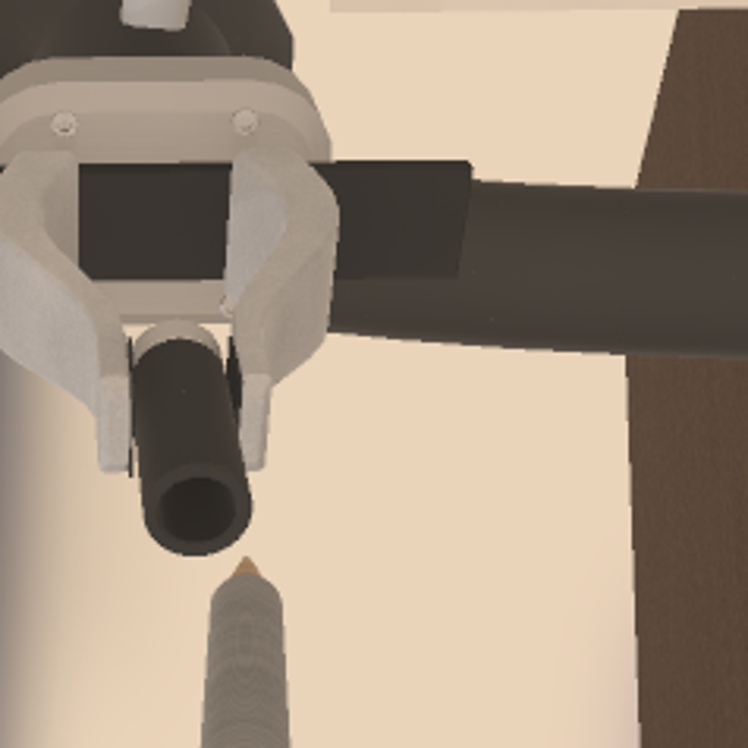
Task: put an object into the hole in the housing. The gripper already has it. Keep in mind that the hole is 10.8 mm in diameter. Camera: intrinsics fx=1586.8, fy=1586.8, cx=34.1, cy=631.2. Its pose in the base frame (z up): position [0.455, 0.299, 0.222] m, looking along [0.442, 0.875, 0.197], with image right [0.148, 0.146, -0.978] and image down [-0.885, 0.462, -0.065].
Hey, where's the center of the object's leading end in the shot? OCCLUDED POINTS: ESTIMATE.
(246, 558)

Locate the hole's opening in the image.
(198, 512)

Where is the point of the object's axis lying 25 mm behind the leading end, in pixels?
(246, 622)

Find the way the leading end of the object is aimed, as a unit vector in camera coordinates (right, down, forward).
[0.13, -0.35, 0.93]

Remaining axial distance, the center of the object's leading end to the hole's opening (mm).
10.7 mm

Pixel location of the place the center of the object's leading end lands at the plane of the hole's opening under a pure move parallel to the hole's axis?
(238, 516)

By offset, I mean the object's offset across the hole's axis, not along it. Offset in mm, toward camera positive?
-1.9 mm

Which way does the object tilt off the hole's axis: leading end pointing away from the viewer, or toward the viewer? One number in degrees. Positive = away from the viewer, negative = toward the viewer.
17

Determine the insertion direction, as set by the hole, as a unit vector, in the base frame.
[0.88, 0.43, 0.20]

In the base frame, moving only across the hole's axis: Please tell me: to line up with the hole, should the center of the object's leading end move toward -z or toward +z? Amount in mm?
5.5 mm +z

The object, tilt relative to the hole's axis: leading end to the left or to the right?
Right

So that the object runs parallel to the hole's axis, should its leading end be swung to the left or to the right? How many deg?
4 deg left
